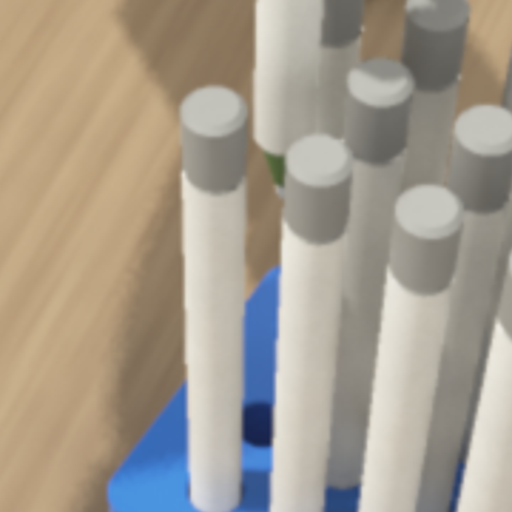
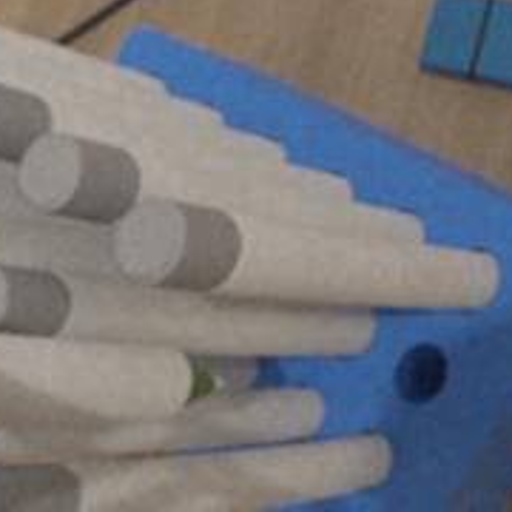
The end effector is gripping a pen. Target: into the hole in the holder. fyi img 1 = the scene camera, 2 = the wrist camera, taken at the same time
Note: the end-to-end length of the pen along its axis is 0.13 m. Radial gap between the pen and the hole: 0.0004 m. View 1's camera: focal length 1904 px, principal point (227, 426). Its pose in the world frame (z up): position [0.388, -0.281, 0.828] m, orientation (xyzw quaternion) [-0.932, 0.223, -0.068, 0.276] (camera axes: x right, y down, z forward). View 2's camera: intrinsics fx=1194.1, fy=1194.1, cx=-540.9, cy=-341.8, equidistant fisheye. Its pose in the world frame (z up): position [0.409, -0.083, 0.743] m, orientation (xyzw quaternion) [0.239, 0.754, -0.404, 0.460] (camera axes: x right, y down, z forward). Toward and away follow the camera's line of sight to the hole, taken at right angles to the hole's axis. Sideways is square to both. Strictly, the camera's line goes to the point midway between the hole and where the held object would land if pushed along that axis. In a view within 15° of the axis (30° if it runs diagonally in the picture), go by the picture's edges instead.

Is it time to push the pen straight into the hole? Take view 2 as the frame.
No. Shift the pen 1.6 mm toward the viewer. Then push it straight in.
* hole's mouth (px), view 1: (263, 423)
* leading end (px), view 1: (281, 195)
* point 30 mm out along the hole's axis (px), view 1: (266, 323)
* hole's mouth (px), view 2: (419, 373)
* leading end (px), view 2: (221, 384)
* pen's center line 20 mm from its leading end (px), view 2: (129, 383)
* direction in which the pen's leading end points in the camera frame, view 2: [0.89, 0.39, 0.25]
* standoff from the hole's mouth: 62.2 mm
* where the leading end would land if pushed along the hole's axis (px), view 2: (410, 375)
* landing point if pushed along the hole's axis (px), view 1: (272, 422)
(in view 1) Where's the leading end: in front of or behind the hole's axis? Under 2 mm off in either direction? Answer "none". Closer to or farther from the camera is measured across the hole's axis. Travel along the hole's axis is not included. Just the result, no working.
none
